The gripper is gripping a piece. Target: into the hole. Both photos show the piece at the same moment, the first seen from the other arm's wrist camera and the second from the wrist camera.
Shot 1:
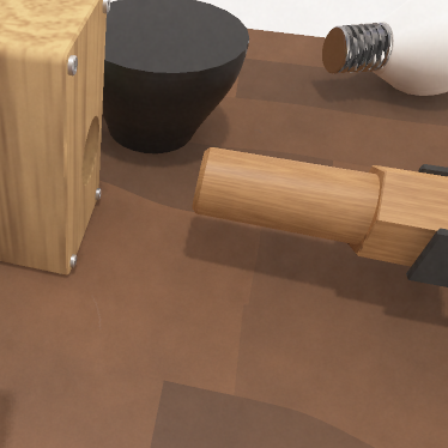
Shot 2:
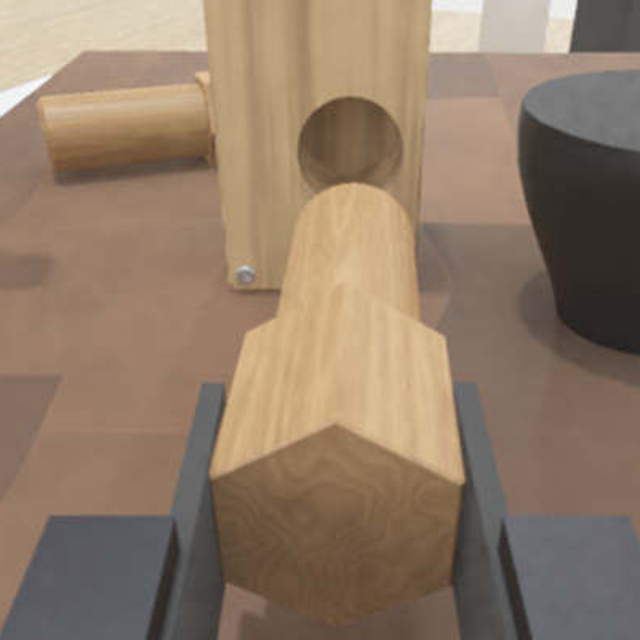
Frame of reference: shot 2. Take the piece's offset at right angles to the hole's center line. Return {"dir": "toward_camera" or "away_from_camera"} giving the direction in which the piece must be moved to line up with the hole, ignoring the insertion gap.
{"dir": "toward_camera"}

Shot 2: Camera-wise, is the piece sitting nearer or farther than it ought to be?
farther

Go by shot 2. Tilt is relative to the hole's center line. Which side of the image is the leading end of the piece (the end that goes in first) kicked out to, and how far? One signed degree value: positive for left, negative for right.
-2°

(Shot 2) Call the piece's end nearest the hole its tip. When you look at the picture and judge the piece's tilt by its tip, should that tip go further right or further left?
The tip should go further left.

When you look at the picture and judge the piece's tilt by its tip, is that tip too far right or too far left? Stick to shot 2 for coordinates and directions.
The tip is too far right.
